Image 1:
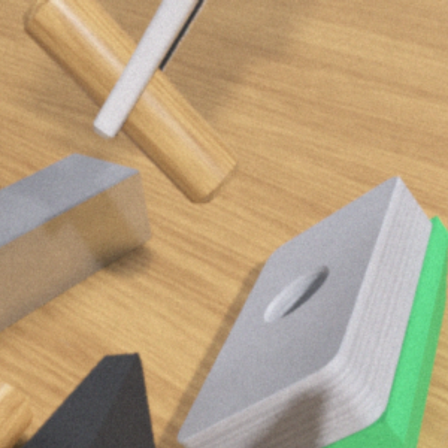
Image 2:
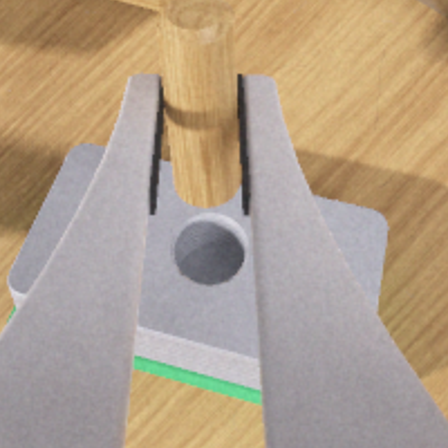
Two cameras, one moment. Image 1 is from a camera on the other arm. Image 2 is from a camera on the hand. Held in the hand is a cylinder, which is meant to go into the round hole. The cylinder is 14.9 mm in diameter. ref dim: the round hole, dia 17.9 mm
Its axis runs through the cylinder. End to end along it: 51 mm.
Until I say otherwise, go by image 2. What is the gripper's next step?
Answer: Swing the cylinder's tail end 4.7 degrees closer to the camera, pivoting on its tip. Shift the cylinder 2.0 mm farther from the camera. Then guide it straight in.
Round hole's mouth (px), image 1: [296, 293]
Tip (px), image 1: [221, 186]
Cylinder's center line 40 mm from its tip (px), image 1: [83, 40]
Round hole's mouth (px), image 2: [209, 248]
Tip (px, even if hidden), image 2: [207, 185]
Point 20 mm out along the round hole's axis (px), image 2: [208, 203]
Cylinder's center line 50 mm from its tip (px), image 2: [195, 14]
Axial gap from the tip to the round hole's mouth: 30.3 mm
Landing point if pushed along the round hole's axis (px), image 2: [209, 255]
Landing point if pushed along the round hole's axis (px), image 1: [303, 288]
